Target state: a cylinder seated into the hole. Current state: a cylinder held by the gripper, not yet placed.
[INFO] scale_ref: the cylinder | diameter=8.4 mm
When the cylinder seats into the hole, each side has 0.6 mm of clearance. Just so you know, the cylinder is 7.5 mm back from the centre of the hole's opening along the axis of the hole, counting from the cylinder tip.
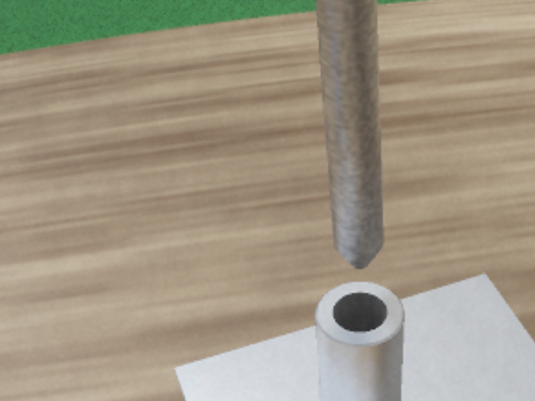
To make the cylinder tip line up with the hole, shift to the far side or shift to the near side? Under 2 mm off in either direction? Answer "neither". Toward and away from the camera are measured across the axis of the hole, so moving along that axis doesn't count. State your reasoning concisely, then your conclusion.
Tip at [359, 263], hole at [359, 312]
Gap along the axis ≈ 7.5 mm
Pushed straight in, it lands at [360, 293]
Its miss has a component of 18.3 px to the far side
Scale that way ≈ 4.13 px/mm
Offset = 18.3 / 4.13 = 4.4 mm
=> near side

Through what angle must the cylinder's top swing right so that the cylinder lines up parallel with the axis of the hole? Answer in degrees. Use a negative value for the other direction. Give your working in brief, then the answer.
Tip at [359, 263]
30 mm back along its center line: [352, 121]
If it were straight, that would be at [358, 119]
The difference has a component of 6.5 px left
At about 6.66 px/mm, that's 6.5 / 6.66 = 1.0 mm
Its top leans asin(1.0 / 30) = 2° that way, so its tip points right
=> 2

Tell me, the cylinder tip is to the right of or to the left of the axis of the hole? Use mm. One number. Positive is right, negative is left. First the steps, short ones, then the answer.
Tip at [359, 263], hole at [359, 312]
Gap along the axis ≈ 7.5 mm
Pushed straight in, it lands at [360, 293]
Its miss has a component of 0.2 px right
Scale that way ≈ 5.71 px/mm
Offset = 0.2 / 5.71 = 0.0 mm
=> 0.0

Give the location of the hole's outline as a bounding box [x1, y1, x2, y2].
[332, 292, 387, 332]

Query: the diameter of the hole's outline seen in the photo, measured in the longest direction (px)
55

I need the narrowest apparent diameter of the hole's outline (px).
40

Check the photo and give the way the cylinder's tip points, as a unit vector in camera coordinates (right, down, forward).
[0.03, 0.71, 0.70]

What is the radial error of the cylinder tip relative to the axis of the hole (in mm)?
4.4
